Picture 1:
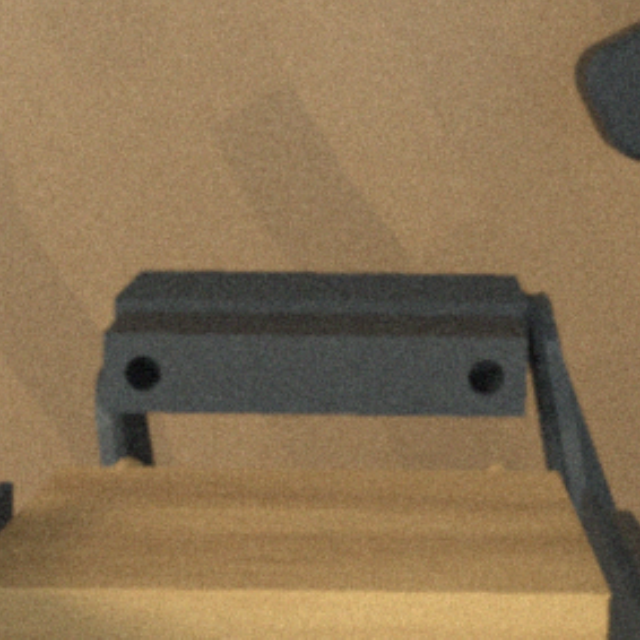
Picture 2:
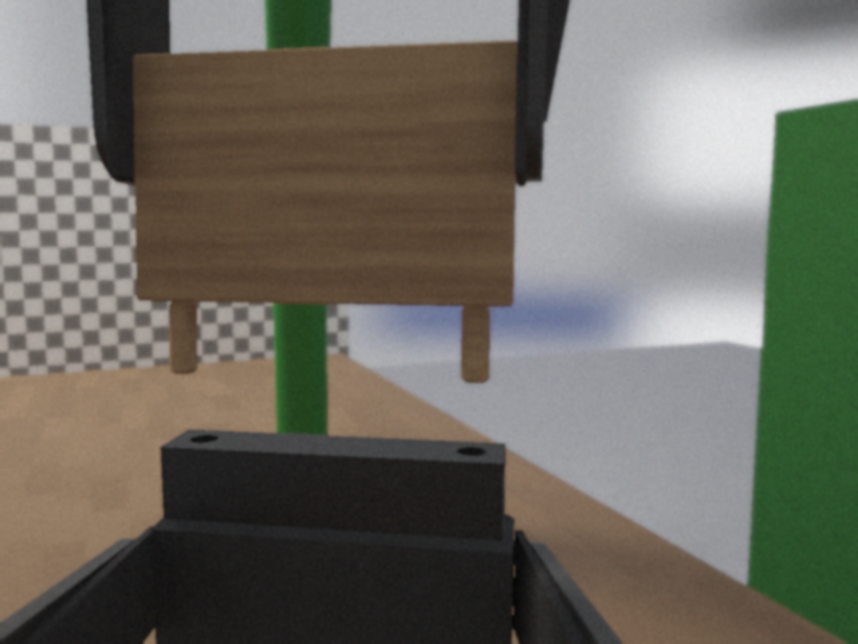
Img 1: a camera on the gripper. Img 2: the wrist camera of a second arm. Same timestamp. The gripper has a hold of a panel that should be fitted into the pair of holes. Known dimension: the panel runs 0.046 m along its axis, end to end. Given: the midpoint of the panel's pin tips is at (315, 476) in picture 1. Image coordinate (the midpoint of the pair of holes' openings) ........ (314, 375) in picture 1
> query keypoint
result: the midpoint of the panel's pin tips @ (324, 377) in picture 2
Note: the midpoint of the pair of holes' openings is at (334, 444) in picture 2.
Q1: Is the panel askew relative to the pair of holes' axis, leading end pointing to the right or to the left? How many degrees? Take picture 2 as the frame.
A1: Left, 1.0°
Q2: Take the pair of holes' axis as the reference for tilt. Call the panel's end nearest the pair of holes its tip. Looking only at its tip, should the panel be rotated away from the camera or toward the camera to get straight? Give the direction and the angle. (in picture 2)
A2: Away from the camera, 3.8°
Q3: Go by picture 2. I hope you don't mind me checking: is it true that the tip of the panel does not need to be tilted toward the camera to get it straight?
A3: Yes
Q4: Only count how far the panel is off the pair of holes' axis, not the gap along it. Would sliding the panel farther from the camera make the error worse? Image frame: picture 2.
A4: No
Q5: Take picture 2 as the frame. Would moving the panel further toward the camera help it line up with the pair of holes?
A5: No
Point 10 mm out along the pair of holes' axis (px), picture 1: (309, 399)
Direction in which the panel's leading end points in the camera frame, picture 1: [-0.01, 0.01, 1.00]
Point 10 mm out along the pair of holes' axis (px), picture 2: (333, 382)
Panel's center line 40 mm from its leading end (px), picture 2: (325, 95)
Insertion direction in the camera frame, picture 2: [0.00, 0.99, 0.13]
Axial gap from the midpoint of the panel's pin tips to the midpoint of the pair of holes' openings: 12.6 mm
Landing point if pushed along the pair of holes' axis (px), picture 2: (326, 462)
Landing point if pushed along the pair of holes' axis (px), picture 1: (322, 440)
